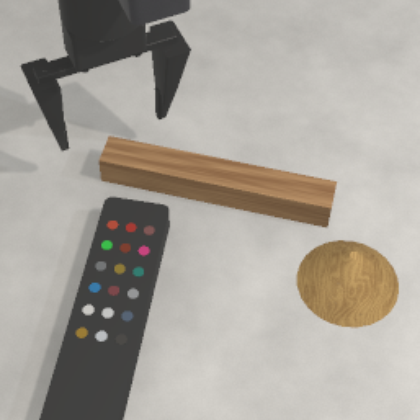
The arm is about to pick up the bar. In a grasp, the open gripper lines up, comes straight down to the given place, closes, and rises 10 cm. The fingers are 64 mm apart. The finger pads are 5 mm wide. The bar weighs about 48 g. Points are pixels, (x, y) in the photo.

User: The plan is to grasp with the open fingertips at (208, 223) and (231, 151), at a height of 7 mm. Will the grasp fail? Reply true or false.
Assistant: false
